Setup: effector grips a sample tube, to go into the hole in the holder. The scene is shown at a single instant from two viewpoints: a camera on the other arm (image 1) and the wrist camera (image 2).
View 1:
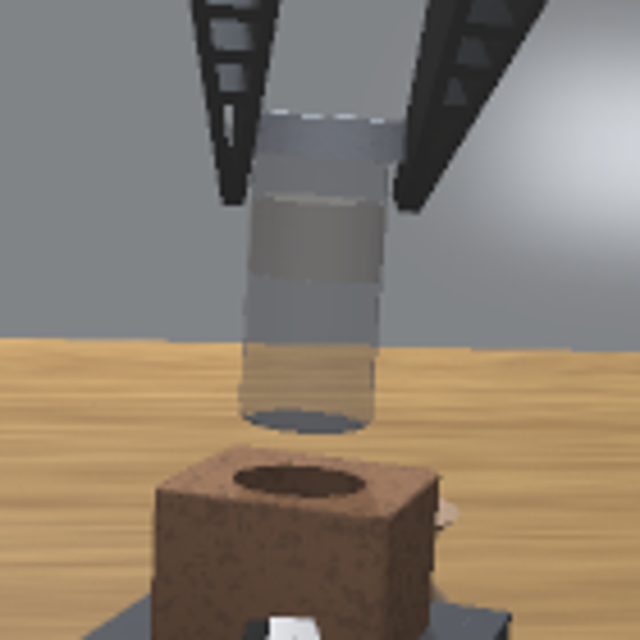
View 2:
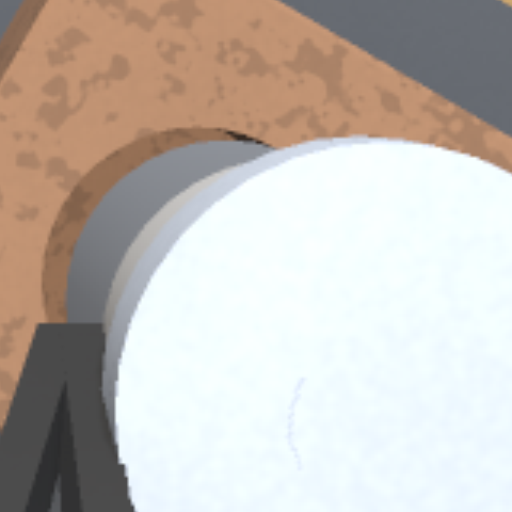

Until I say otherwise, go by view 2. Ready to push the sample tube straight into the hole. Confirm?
Yes. It's lined up and straight, so push it straight in.
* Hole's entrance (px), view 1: (299, 480)
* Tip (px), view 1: (305, 421)
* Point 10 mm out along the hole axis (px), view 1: (303, 423)
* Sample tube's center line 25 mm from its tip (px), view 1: (314, 273)
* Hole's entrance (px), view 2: (195, 280)
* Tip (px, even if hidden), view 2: (220, 296)
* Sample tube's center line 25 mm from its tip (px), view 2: (286, 342)
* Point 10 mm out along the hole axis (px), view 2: (214, 295)
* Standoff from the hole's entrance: 10.2 mm
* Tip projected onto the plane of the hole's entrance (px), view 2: (200, 281)
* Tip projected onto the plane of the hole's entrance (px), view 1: (302, 480)
